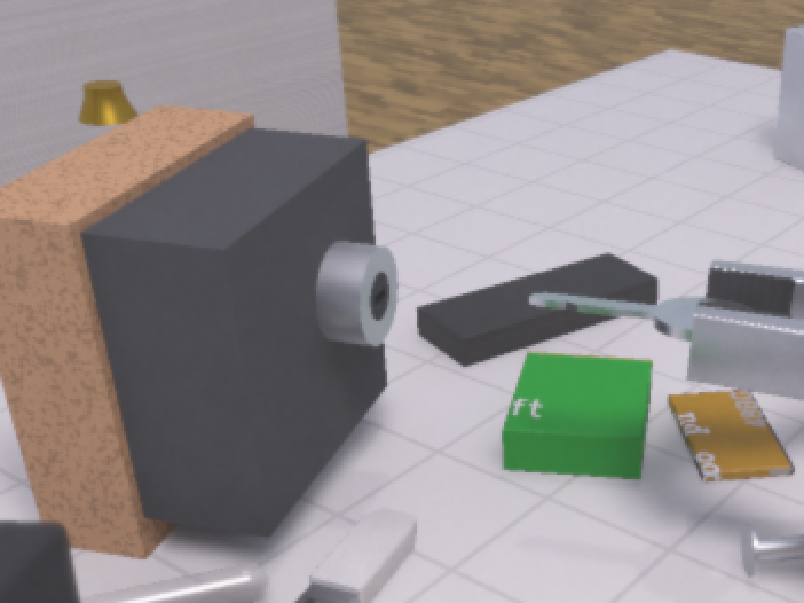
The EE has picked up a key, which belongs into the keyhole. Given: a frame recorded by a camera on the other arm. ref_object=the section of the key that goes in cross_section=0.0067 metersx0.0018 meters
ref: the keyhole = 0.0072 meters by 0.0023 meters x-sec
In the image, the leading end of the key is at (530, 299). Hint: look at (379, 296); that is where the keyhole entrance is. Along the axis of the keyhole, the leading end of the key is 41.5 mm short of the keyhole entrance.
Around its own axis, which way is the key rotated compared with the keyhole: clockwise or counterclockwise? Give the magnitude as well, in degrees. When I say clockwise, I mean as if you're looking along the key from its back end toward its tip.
Can't tell exactly from this view: probably between 38 deg clockwise and 1 deg counterclockwise. I'd look again from closer, or from another side.
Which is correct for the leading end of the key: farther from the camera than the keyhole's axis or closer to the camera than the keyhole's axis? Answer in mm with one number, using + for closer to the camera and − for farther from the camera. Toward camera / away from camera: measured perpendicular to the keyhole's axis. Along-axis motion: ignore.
8.2
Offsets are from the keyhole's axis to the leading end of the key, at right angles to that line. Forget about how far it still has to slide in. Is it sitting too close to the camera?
Yes
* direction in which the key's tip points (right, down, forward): [-0.98, -0.13, 0.15]
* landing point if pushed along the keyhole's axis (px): (369, 280)
